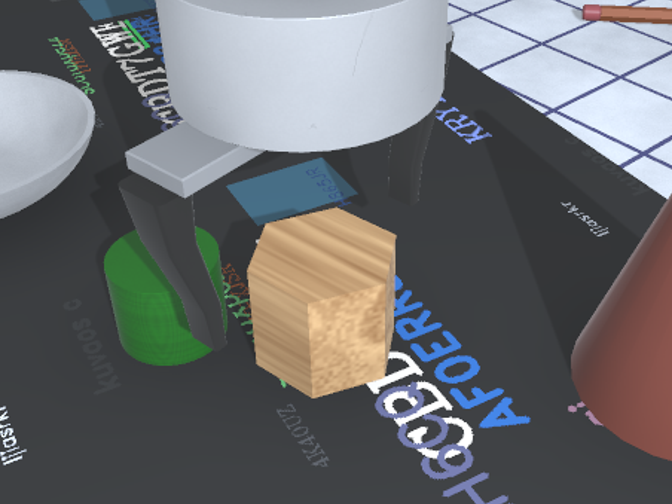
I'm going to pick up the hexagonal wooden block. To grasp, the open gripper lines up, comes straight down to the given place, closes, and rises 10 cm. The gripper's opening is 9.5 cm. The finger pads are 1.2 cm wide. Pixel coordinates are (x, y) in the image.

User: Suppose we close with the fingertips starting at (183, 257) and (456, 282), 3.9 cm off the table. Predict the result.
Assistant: It's held firmly, and lifts cleanly.
